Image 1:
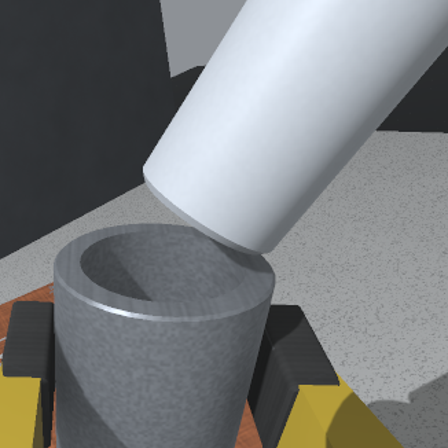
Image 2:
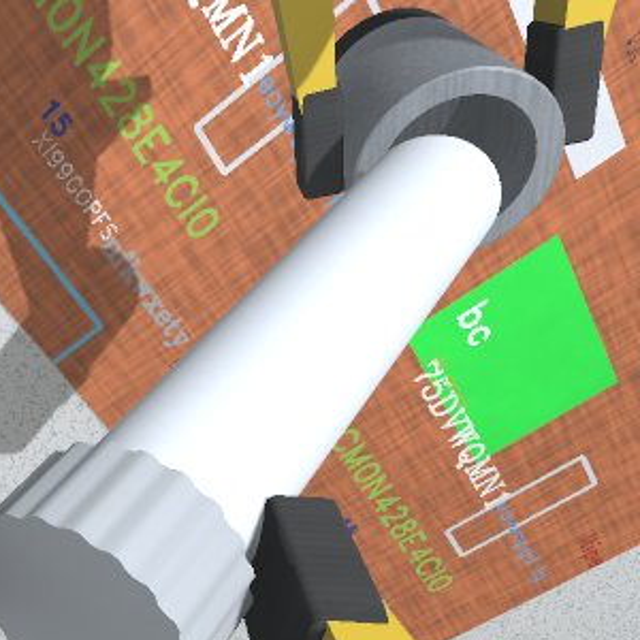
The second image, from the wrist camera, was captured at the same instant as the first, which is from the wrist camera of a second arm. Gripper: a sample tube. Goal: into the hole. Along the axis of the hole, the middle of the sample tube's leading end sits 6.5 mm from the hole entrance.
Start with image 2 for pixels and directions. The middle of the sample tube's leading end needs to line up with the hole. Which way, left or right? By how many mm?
4.3 mm right
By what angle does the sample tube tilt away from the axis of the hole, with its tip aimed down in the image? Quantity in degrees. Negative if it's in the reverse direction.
-8
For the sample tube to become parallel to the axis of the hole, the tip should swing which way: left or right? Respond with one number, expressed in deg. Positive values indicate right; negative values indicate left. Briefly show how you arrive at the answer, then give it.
Tip at [428, 199]
50 mm back along its center line: [292, 359]
If it were straight, that would be at [537, 354]
The difference has a component of 213.5 px left
At about 9.33 px/mm, that's 213.5 / 9.33 = 22.9 mm
Its tail end leans asin(22.9 / 50) = 27° that way, so its tip points right
So: -27
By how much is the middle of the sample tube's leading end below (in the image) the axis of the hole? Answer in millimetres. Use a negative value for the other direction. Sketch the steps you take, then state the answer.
Tip at [428, 199], hole at [454, 170]
Gap along the axis ≈ 6.5 mm
Pushed straight in, it lands at [418, 185]
Its miss has a component of 17.7 px down in the image
Scale that way ≈ 6.95 px/mm
Offset = 17.7 / 6.95 = 2.5 mm
So: 2.5
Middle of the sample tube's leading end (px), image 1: [202, 213]
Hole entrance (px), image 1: [160, 262]
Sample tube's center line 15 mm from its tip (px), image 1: [283, 103]
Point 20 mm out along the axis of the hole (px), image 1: [178, 104]
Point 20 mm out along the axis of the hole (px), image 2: [491, 215]
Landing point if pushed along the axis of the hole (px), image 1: [195, 258]
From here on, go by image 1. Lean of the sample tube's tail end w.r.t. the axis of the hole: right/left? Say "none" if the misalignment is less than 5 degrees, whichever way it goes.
Right
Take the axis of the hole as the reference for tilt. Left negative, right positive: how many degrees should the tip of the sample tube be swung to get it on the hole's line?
28°
